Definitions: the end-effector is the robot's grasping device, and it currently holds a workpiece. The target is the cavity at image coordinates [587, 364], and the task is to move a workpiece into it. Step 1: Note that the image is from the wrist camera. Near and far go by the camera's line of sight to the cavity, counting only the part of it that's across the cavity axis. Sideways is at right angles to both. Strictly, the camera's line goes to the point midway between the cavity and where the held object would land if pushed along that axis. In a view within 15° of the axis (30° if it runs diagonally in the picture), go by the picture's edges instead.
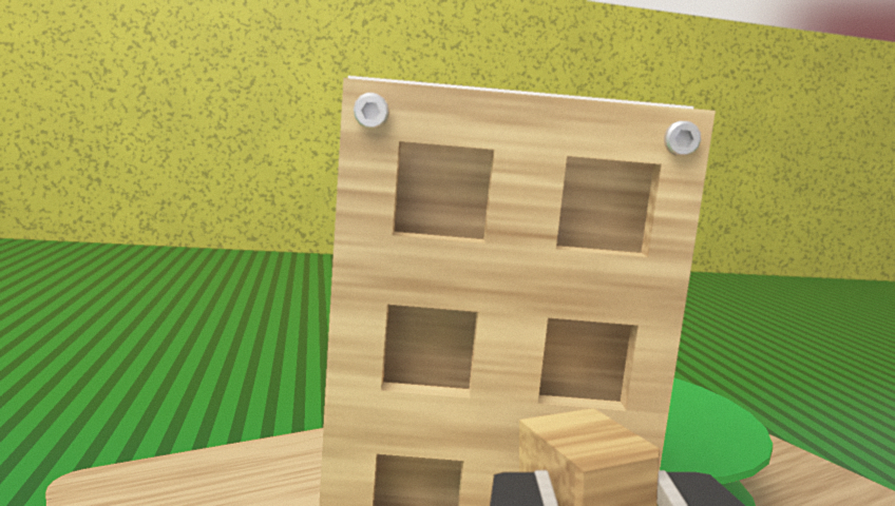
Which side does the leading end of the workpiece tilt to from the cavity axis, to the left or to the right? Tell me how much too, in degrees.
20° left
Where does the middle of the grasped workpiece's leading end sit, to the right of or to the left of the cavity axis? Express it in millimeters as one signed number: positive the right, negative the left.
-12.9
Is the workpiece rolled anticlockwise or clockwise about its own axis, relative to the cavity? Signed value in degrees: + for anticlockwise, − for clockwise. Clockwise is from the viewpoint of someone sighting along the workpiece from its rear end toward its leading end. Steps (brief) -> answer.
Across its leading end, its midline runs from (553, 486) to (554, 416)
Matched to the cavity, that would run from (551, 487) to (557, 416)
So it's rolled about 5° anticlockwise
=> 5
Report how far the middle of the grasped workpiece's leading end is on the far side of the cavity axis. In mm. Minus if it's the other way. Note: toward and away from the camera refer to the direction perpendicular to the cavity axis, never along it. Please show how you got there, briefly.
Leading end at (554, 452), cavity at (587, 364)
Gap along the axis ≈ 3.0 mm
Pushed straight in, it lands at (552, 445)
Its miss has a component of 60.0 px further from the camera
Scale that way ≈ 4.75 px/mm
Offset = 60.0 / 4.75 = 12.6 mm
=> 12.6
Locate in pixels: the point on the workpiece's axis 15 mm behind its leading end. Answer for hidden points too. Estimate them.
(597, 486)
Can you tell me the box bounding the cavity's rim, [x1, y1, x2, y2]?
[537, 317, 638, 410]
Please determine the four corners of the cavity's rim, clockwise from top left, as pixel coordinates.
(547, 317), (638, 325), (626, 410), (537, 403)
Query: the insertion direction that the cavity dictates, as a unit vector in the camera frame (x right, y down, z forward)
[0.00, -0.18, 0.98]
